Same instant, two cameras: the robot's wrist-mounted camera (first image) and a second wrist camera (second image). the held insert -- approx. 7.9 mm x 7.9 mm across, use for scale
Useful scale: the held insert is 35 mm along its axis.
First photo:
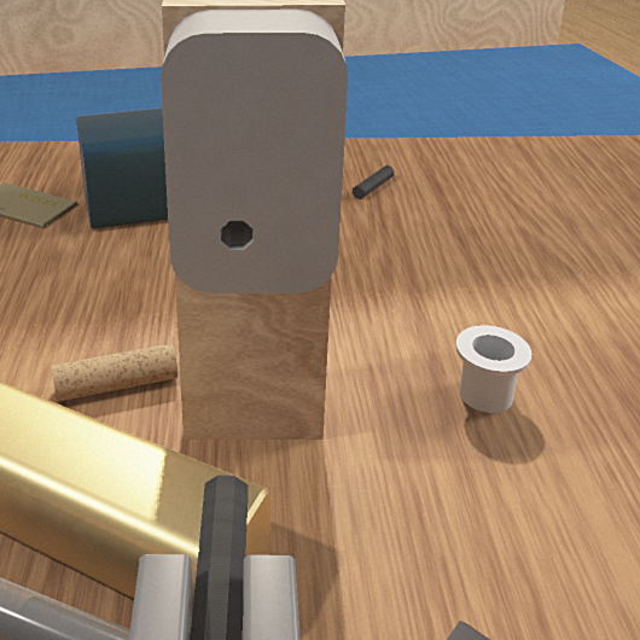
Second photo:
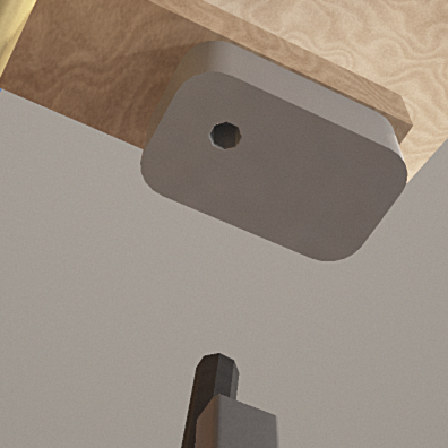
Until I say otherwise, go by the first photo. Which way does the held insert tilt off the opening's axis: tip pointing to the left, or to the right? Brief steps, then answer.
Tip at x=226, y=487
20 mm back along its center line: x=219, y=594
If it were straight, that would be at x=224, y=585
The difference has a component of 4.9 px to the left
At about 6.2 px/mm, that's 4.9 / 6.2 = 0.8 mm
Its back end leans asin(0.8 / 20) = 2° that way, so its tip points to the right
Final answer: right
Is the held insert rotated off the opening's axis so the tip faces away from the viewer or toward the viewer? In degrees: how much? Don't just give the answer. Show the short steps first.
If it were straight, the held insert would be seen about 47° from end-on
It's seen about 54° from end-on
Its back end leans 54 - 47 = 7° away from the viewer, so its tip points toward the viewer
Final answer: toward, 7°
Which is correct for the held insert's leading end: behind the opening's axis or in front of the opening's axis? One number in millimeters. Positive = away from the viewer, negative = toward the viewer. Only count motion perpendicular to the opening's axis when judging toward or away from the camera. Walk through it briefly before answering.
The first photo: tip at x=226, y=487, opening at x=236, y=235
The second photo: tip at x=217, y=368, opening at x=225, y=136
Let g be the gap along the axis, d the offset away from the first photo's camera, and s the offset to the right in the first photo
s ≈ -1.2 mm
In the first photo it looks 46.1 mm out along the axis: 0.51 g + 0.86 d = 46.1
In the second photo it looks 45.5 mm out along the axis: 0.52 g - 0.39 d + 0.76 s = 45.5
Solving: g = 89.6 mm, d = 0.5 mm
Final answer: 0.5
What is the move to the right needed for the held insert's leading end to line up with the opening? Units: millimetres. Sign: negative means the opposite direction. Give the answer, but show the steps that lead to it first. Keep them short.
Tip at x=226, y=487, opening at x=236, y=235
Gap along the axis ≈ 89.9 mm
Pushed straight in, it lands at x=232, y=237
Its miss has a component of 4.2 px to the left
Scale that way ≈ 3.54 px/mm
Offset = 4.2 / 3.54 = 1.2 mm
Final answer: 1.2
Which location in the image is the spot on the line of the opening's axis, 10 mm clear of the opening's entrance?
x=236, y=254
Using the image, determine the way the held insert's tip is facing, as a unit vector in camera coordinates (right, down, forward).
[0.05, -0.54, 0.84]
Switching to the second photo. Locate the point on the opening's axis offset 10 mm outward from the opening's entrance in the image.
x=224, y=154
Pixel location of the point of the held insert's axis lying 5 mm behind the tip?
x=215, y=387
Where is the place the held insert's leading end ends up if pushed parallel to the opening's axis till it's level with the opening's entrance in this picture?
x=225, y=132
